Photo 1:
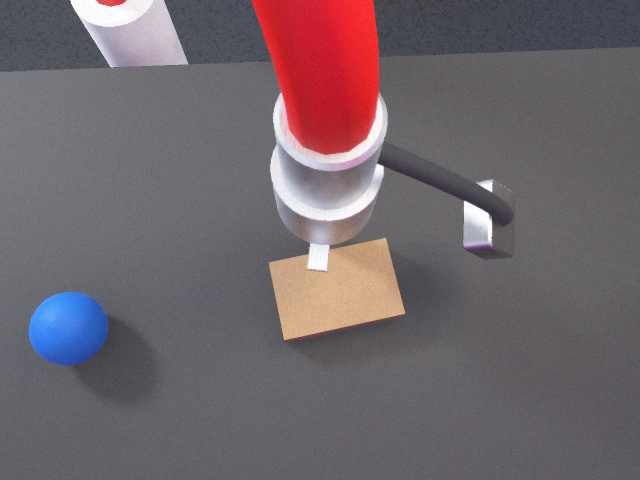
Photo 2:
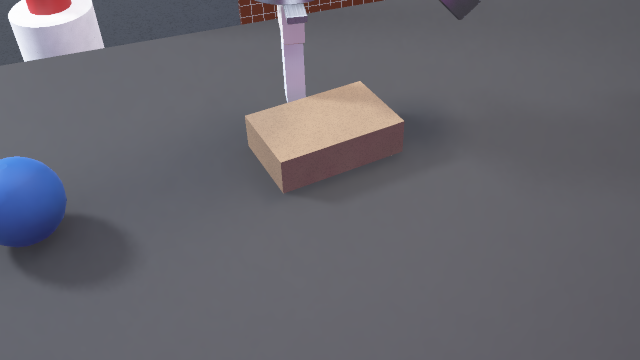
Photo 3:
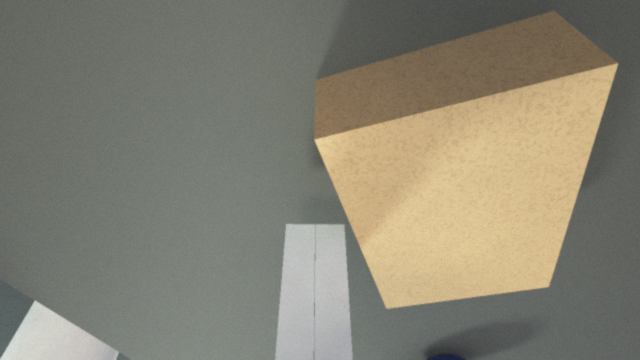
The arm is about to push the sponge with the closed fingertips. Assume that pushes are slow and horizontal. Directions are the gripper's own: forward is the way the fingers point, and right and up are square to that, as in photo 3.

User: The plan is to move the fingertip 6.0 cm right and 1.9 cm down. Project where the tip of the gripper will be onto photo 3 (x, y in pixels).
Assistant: (451, 261)

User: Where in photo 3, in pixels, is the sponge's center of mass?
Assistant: (448, 198)

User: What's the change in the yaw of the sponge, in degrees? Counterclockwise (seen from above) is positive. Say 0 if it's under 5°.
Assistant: 34

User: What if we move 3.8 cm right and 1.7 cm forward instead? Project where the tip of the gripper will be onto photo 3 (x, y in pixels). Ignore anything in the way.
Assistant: (403, 203)

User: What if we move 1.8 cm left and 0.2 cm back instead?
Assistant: (268, 240)

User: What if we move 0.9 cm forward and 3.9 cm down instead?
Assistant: (314, 265)

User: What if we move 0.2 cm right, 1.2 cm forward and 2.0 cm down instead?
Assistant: (319, 238)

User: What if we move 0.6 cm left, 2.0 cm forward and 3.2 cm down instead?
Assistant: (303, 239)
